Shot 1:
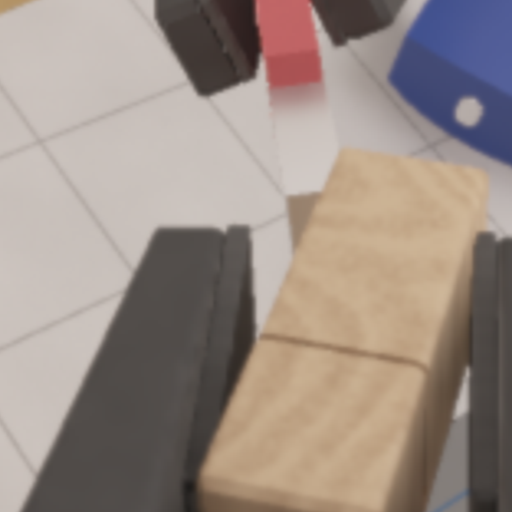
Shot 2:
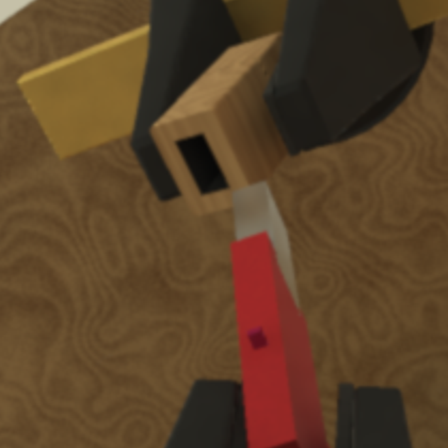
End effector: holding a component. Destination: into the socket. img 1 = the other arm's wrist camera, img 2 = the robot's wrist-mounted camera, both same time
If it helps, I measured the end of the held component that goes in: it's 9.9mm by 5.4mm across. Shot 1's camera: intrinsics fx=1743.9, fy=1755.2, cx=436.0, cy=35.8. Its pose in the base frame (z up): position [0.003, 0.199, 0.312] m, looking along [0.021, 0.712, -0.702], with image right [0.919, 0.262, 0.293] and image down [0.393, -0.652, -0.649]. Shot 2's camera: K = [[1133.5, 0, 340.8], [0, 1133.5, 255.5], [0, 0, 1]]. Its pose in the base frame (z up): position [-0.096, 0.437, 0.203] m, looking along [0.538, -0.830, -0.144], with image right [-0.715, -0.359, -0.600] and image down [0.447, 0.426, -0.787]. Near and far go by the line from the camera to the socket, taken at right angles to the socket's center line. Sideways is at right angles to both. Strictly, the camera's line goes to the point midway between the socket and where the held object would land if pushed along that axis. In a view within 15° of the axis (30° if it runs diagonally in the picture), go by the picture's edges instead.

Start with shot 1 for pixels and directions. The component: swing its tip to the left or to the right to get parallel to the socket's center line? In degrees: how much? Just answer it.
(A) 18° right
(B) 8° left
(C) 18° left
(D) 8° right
C
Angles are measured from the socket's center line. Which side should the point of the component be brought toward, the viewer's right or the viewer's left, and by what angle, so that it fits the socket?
The viewer's left, 18°
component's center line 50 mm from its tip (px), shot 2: x=289, y=430
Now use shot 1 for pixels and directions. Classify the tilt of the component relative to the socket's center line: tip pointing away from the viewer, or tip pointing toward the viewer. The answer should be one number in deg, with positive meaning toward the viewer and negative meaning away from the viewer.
17
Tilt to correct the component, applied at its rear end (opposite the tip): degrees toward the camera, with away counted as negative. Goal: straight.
17°
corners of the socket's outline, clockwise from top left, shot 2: x=173, y=141, x=203, y=132, x=230, y=188, x=201, y=195
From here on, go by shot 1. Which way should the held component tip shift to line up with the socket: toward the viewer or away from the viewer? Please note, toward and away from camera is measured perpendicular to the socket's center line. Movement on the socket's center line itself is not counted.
toward
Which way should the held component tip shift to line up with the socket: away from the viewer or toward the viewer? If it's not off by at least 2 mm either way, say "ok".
toward
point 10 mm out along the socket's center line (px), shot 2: x=177, y=194
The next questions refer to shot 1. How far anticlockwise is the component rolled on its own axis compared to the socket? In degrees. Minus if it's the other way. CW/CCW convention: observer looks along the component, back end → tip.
-6
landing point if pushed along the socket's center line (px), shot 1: x=301, y=285
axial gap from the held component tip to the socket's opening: 6.0 mm
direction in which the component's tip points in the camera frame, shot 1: [0.15, 0.43, -0.89]
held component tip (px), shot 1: x=321, y=237
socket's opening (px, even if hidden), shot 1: x=411, y=237
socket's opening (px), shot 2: x=202, y=164
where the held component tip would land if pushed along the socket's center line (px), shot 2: x=272, y=191
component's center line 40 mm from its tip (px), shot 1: x=286, y=39
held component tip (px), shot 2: x=259, y=210
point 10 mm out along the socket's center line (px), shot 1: x=439, y=160
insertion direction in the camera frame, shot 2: [0.28, -0.52, 0.81]
